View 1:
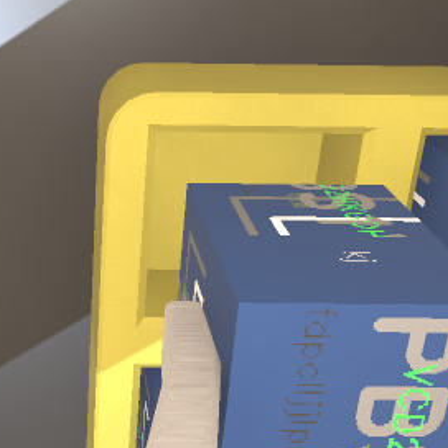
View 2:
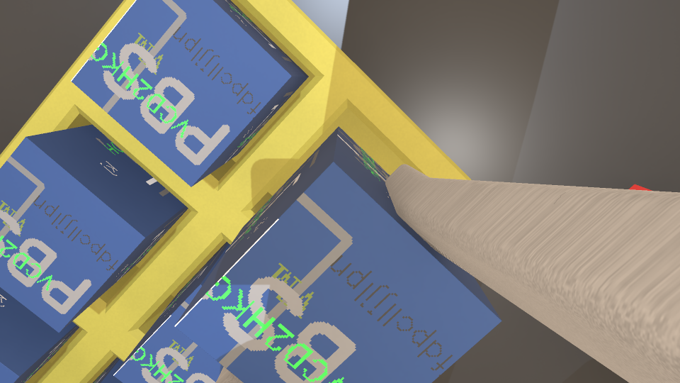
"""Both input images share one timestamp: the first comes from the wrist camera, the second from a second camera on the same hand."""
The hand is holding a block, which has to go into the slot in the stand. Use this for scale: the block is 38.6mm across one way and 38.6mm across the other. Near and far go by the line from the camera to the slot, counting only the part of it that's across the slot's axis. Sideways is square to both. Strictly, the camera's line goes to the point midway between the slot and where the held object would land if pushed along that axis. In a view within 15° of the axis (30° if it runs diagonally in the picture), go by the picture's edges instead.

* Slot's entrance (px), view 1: [250, 233]
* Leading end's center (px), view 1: [273, 274]
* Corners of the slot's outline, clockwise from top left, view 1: [157, 134], [366, 136], [334, 322], [145, 321]
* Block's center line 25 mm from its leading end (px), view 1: [302, 327]
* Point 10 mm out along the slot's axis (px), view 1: [259, 250]
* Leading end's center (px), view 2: [341, 225]
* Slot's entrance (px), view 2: [349, 209]
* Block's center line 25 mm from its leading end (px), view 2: [339, 257]
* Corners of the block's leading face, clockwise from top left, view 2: [338, 126], [440, 223], [343, 316], [242, 227]
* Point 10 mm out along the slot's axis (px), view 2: [349, 218]
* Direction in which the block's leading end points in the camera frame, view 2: [0.01, -0.23, 0.97]
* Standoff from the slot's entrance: 18.3 mm
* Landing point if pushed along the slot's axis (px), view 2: [341, 208]
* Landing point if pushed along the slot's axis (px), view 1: [255, 241]
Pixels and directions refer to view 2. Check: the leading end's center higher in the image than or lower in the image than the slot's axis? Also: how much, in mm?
0.4 mm higher
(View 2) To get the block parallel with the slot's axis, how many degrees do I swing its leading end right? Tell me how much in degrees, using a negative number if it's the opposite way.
0
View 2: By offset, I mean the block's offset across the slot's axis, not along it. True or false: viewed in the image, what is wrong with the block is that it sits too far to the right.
False
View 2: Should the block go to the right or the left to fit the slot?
It should go to the right.
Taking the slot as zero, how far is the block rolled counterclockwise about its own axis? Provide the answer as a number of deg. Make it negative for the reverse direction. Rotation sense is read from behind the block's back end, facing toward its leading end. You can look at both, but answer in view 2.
0
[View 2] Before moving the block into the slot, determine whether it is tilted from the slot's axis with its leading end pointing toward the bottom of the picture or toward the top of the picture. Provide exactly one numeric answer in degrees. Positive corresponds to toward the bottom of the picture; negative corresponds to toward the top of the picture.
0
